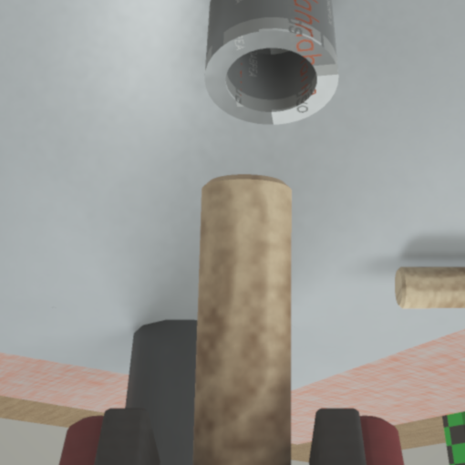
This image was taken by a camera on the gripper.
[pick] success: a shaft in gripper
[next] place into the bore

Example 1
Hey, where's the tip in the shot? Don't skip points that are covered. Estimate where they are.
(246, 184)
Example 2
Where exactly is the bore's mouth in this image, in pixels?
(271, 82)
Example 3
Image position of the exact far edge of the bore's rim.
(270, 112)
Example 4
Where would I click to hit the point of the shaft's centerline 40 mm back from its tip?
(243, 407)
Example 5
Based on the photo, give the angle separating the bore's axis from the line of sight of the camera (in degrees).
47°
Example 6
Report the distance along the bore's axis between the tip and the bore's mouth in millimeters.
28.9 mm
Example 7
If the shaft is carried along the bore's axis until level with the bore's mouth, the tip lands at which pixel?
(248, 70)
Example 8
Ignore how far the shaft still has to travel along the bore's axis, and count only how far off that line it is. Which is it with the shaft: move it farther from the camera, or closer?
Move it farther from the camera, 3.6 mm.
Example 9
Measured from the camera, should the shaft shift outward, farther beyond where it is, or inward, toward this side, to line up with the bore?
Outward
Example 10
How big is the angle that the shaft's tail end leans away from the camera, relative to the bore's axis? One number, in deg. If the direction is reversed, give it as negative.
19
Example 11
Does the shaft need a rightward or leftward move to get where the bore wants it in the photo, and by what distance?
Rightward, 4.9 mm
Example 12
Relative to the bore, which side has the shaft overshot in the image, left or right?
Left
